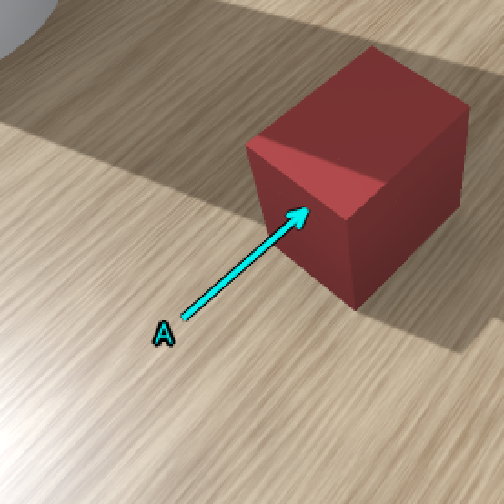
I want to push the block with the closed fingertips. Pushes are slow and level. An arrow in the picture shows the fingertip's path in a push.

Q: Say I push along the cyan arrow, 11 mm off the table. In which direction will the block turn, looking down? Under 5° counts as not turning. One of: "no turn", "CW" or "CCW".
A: CW
